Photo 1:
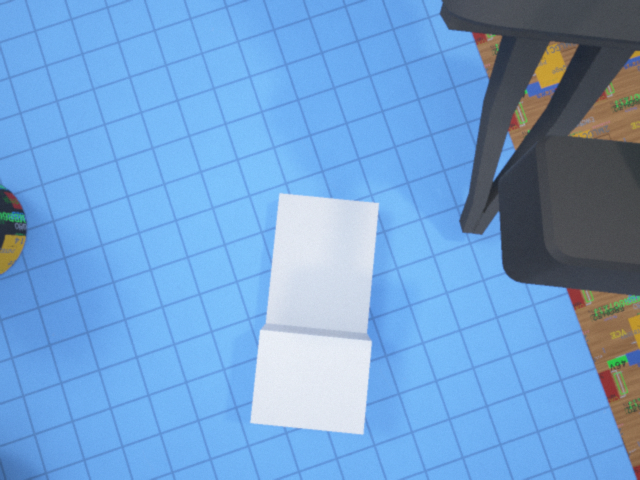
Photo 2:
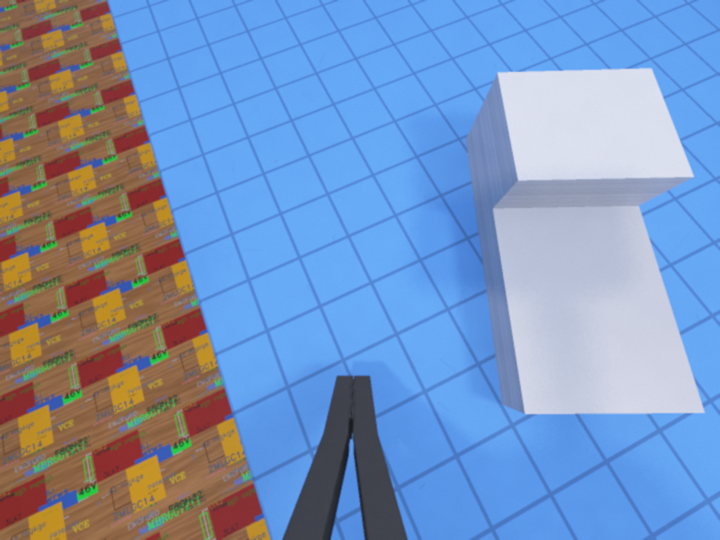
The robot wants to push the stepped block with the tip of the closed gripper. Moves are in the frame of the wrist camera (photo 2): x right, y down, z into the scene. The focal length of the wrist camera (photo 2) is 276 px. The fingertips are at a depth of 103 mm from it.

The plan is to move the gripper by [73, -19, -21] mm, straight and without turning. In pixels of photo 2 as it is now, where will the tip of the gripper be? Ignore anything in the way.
[599, 353]

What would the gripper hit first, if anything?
Nothing

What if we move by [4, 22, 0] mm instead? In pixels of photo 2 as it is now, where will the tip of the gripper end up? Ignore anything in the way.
[363, 445]

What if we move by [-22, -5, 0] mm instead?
[295, 371]
